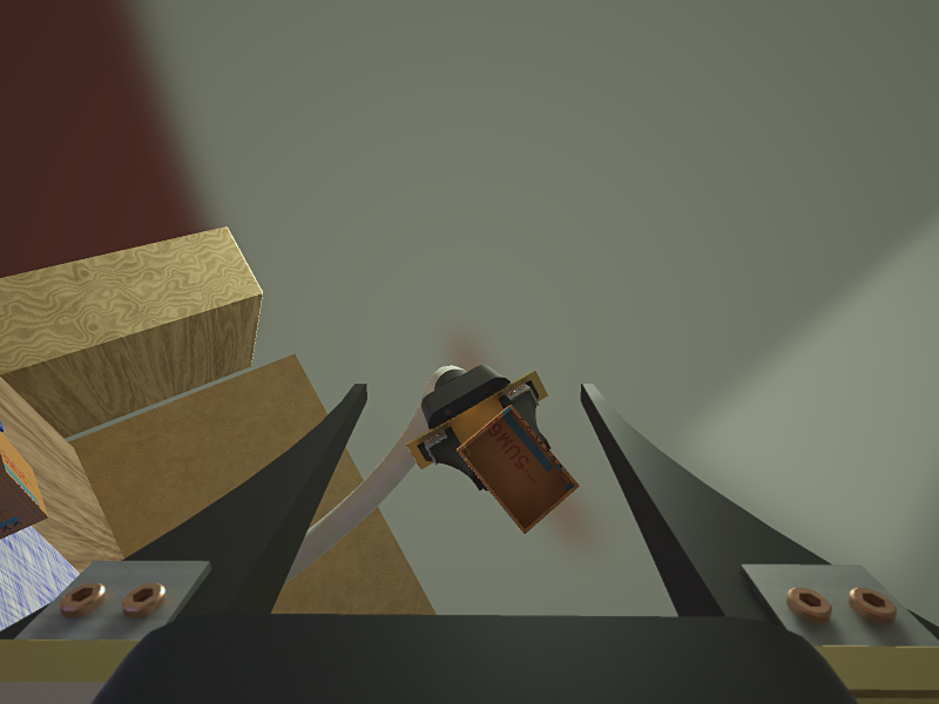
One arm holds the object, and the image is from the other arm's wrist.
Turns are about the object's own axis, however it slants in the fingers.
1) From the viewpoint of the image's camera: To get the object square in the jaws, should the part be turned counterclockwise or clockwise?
clockwise
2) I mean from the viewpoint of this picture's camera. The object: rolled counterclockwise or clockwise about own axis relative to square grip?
counterclockwise
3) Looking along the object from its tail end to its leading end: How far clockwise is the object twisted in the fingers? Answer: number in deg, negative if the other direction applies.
10
